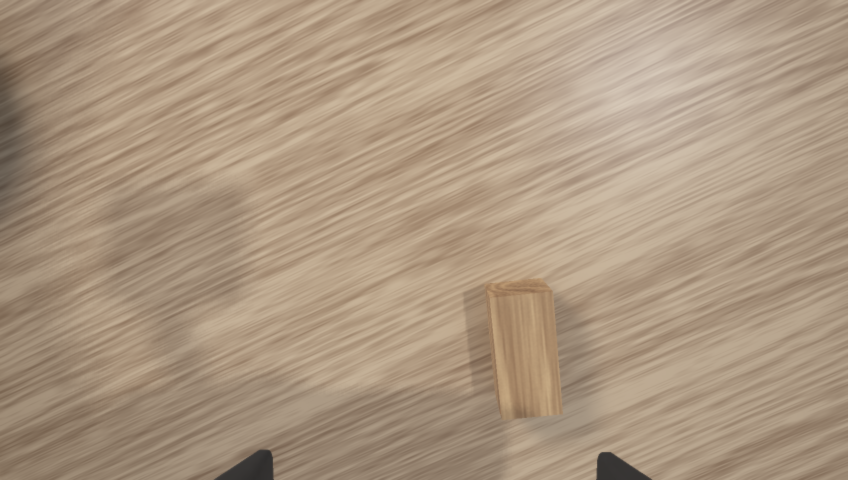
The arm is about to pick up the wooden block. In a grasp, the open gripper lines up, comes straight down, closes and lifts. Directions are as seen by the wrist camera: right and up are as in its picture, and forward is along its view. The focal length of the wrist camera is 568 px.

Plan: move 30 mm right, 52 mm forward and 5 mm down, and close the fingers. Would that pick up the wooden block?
No.

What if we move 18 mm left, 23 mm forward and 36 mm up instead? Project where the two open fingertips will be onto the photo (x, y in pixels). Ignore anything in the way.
[237, 331] and [516, 332]

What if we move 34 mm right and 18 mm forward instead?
[403, 452] and [692, 454]

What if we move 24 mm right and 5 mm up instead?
[363, 460] and [686, 462]

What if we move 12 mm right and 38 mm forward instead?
[339, 430] and [598, 432]

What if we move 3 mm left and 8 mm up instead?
[264, 449] and [586, 451]
